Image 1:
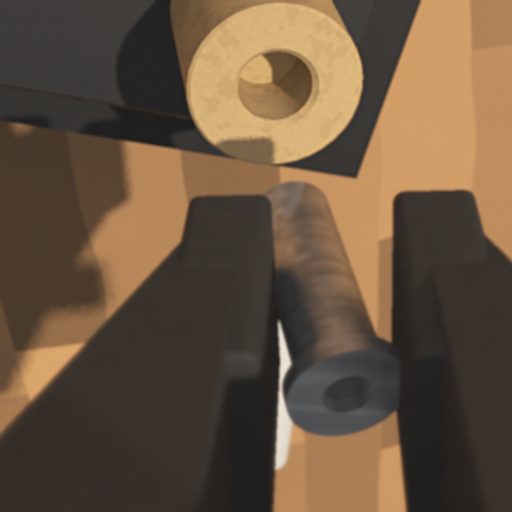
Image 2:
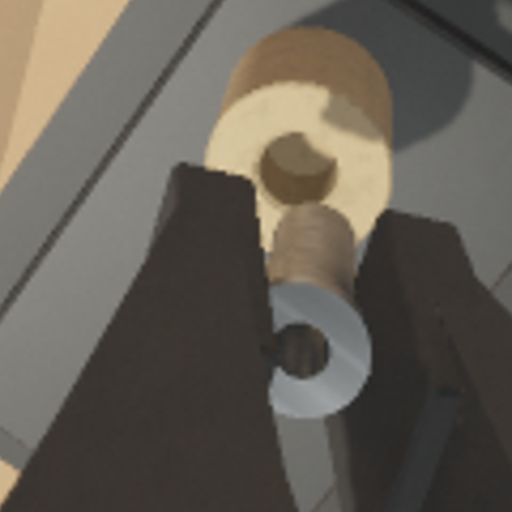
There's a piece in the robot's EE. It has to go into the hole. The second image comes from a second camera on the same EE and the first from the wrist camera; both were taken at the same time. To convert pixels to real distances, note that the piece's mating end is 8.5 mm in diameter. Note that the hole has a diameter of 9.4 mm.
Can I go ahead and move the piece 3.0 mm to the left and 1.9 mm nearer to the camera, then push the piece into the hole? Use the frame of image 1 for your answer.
Not yet. That move goes the wrong way. Swing the piece's rear end 5° nearer to the camera, pivoting on its tip. Move the piece 3.0 mm to the right and 1.9 mm nearer to the camera. Then push it straight in.
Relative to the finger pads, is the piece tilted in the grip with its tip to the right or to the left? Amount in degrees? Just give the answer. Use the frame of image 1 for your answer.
12° left
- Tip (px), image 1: (290, 212)
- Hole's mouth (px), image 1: (276, 89)
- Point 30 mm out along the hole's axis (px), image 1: (324, 224)
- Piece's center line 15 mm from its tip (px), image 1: (320, 307)
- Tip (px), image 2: (314, 243)
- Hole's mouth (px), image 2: (298, 172)
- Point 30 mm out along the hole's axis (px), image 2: (279, 288)
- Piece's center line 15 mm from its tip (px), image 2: (307, 299)
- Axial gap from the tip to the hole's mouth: 23.3 mm
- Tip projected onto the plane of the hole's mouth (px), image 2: (324, 159)
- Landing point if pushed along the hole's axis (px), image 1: (258, 109)
